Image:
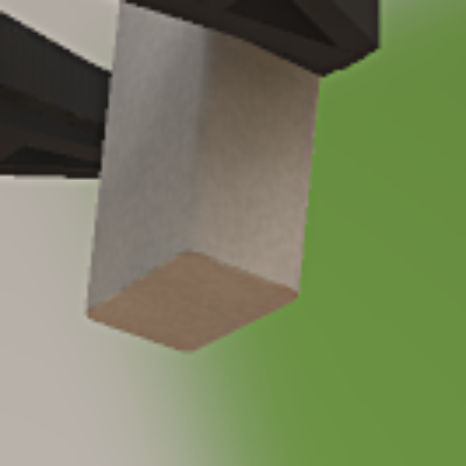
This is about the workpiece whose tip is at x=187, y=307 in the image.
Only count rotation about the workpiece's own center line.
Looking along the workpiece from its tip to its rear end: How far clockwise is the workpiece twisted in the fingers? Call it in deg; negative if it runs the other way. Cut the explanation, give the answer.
-7

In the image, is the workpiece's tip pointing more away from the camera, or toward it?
toward

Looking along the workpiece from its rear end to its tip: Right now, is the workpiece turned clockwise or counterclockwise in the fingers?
clockwise

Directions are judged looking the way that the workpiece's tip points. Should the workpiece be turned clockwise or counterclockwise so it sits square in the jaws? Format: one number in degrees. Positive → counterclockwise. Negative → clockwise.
7

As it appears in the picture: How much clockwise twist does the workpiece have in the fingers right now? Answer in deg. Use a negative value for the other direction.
-7
